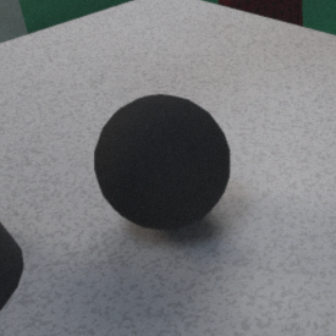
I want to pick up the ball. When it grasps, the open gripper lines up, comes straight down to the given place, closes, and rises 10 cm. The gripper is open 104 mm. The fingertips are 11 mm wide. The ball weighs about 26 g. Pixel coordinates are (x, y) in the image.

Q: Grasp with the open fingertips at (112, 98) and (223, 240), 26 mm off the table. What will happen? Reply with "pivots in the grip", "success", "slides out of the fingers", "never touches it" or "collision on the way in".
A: success
